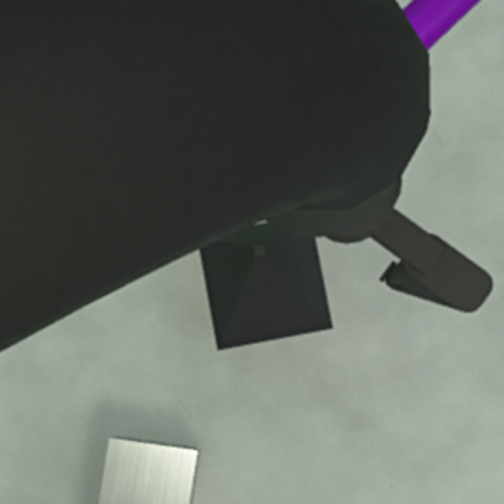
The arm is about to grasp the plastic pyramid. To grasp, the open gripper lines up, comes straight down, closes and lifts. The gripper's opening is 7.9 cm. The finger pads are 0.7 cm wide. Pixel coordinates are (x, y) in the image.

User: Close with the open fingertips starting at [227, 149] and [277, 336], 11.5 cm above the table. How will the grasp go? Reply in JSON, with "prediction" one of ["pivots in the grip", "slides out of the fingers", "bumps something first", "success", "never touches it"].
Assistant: {"prediction": "success"}
